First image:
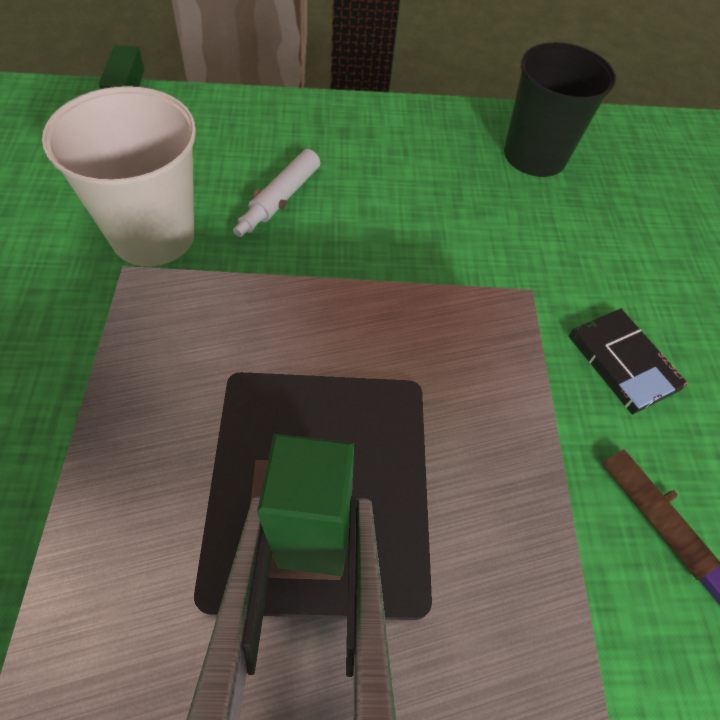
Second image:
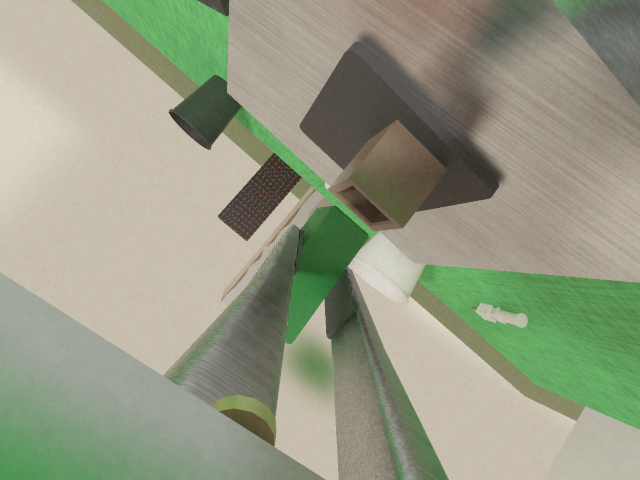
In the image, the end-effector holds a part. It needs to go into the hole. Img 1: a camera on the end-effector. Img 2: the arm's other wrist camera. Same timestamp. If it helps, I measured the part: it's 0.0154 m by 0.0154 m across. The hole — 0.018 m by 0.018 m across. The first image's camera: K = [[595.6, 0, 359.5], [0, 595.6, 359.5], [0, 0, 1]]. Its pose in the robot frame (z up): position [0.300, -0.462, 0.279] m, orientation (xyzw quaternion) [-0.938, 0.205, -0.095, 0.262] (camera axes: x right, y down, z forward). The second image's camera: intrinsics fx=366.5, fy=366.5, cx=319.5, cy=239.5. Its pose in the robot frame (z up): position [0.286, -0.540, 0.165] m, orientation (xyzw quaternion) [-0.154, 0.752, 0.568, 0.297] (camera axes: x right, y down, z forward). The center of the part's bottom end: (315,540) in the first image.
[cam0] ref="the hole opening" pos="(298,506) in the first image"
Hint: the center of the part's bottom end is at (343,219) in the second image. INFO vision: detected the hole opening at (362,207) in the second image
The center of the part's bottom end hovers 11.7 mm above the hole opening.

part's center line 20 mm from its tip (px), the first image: (312,513)
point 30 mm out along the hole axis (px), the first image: (296,463)
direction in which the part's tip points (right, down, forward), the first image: [-0.03, 0.54, 0.84]
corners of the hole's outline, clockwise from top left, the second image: (337,194), (353,187), (390,221), (370,224)
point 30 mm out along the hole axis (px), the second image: (311,270)
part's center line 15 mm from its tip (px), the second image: (316,256)
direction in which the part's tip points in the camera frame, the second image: [0.59, -0.79, 0.16]
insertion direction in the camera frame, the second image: [0.62, -0.76, 0.18]
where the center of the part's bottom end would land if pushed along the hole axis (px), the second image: (364,193)
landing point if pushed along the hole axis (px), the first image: (315,552)
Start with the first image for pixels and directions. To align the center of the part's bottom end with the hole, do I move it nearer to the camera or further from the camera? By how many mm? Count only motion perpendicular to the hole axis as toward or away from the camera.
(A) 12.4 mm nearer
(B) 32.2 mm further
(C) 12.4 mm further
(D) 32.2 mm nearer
C
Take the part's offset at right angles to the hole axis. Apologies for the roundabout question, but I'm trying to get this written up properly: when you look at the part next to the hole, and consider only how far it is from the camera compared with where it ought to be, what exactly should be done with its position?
Move it farther from the camera
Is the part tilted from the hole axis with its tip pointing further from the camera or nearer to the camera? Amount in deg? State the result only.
1 degree nearer
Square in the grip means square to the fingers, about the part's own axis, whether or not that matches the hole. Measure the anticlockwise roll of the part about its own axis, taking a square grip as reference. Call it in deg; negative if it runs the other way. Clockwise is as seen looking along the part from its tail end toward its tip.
-6
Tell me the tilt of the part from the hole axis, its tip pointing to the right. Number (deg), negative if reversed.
2
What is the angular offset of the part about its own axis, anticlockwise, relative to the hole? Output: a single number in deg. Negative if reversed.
-6
